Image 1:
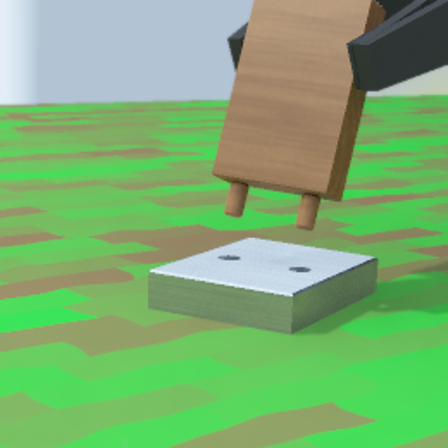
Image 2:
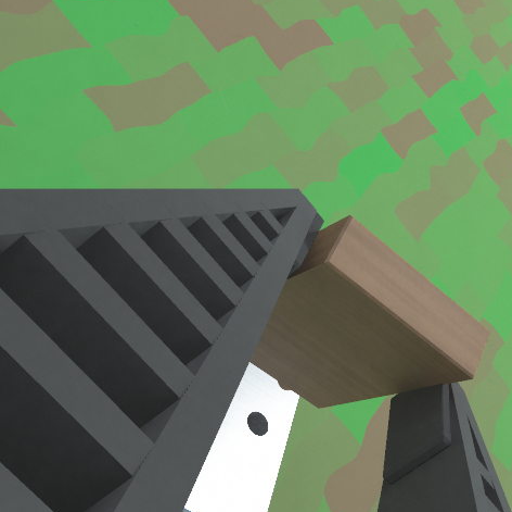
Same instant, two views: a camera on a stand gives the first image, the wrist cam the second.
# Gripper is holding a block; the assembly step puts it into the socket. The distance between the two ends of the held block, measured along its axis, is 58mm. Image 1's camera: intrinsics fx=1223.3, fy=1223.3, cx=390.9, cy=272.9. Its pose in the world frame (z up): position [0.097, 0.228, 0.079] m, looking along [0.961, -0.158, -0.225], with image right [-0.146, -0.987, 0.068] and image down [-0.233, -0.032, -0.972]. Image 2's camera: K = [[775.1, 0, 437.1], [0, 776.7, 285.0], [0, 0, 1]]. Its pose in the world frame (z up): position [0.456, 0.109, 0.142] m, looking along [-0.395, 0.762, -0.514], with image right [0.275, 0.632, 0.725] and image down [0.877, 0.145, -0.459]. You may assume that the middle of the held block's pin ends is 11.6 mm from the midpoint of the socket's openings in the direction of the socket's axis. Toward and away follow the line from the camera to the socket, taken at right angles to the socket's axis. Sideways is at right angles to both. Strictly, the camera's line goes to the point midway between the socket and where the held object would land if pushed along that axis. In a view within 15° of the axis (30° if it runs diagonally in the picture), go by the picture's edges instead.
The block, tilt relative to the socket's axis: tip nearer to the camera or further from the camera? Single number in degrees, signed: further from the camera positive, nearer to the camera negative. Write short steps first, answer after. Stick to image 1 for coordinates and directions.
If it were straight, the block would be seen about 79° from end-on
It's seen about 96° from end-on
Its back end leans 96 - 79 = 17° further from the camera, so its tip points nearer to the camera
So: -17

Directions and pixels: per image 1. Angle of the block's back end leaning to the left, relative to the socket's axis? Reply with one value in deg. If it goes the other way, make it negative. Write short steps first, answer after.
Tip at [267, 222]
50 mm back along its center line: [314, 28]
If it were straight, that would be at [277, 15]
The difference has a component of 38.5 px to the right
At about 4.14 px/mm, that's 38.5 / 4.14 = 9.3 mm
Its back end leans asin(9.3 / 50) = 11° that way, so its tip points to the left
So: -11

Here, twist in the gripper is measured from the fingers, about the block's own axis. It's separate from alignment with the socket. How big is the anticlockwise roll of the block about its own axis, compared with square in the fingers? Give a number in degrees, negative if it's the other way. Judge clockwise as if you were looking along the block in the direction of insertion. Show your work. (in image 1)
Across its tip, its midline runs from [224, 214] to [312, 230]
Square in the fingers, that would run from [231, 217] to [305, 228]
So it's rolled about 15° anticlockwise
So: +15

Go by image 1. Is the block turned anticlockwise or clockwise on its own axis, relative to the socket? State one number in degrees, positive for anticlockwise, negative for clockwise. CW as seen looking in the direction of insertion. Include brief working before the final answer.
Across its tip, its midline runs from [224, 214] to [312, 230]
Matched to the socket, that would run from [224, 214] to [312, 231]
So it's rolled about 1° clockwise
So: -1

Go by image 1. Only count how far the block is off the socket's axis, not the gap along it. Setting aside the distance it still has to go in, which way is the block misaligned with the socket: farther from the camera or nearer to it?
Nearer

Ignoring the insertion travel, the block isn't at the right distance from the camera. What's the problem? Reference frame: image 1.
It's too close to the camera.

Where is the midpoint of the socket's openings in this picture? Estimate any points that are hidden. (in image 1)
[264, 263]

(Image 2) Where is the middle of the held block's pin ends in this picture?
[248, 355]

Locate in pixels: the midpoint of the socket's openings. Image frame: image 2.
[221, 400]

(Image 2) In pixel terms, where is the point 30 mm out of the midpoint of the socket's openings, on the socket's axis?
[310, 342]

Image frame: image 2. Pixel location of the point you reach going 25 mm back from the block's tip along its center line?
[308, 335]

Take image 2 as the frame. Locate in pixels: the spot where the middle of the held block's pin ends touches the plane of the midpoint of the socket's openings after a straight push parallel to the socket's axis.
[217, 376]

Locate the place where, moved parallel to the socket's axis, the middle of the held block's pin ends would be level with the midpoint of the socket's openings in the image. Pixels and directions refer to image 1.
[265, 268]
